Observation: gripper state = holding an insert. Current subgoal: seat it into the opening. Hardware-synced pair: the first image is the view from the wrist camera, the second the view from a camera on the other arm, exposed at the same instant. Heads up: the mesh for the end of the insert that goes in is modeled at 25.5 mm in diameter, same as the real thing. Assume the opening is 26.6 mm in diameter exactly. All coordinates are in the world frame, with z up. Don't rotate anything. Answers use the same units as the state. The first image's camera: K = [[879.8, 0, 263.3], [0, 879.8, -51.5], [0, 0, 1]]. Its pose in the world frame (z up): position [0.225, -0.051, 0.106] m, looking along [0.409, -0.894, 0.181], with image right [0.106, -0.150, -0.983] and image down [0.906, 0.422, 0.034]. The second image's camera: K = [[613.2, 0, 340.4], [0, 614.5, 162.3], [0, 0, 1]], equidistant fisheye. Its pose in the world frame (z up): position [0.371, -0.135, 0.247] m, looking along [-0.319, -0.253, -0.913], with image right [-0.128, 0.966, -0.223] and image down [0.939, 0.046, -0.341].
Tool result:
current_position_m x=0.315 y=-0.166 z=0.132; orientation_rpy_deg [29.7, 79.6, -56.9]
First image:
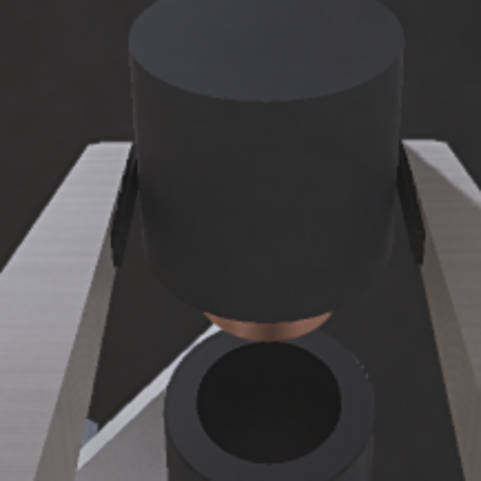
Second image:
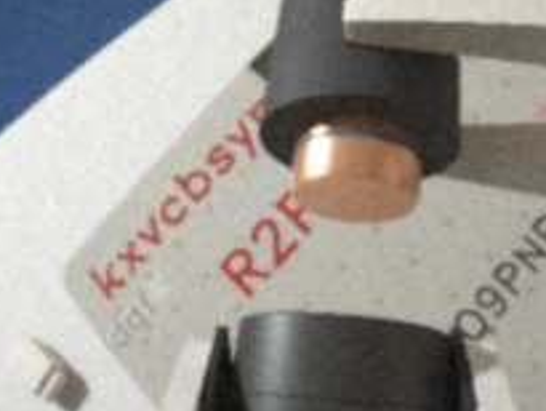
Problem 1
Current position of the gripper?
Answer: x=0.315 y=-0.166 z=0.132

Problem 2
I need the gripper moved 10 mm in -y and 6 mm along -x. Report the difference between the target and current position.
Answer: x=-0.006 y=-0.010 z=0.000
